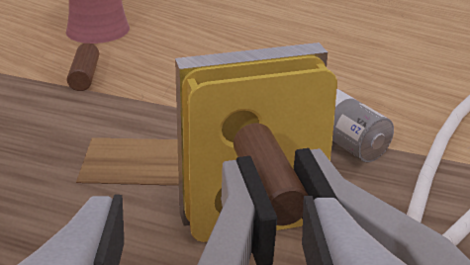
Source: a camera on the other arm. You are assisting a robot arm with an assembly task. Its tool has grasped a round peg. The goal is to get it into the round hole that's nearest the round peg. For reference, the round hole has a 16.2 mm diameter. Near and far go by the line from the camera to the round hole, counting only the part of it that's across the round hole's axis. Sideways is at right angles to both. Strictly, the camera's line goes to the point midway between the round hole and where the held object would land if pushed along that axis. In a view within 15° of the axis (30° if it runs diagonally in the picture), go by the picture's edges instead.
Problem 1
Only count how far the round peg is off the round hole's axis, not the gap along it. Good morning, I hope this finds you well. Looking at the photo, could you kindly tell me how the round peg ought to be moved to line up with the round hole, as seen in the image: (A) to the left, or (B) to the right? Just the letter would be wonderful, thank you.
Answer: A
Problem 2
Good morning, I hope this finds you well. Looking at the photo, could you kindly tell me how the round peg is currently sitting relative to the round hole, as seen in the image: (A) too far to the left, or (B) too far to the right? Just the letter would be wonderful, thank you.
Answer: B
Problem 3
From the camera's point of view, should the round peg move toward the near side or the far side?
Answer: Toward the far side.
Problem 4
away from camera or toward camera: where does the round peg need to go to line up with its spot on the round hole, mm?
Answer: away from camera, 3.6 mm
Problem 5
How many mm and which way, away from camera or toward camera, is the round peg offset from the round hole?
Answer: 3.6 mm toward the camera.
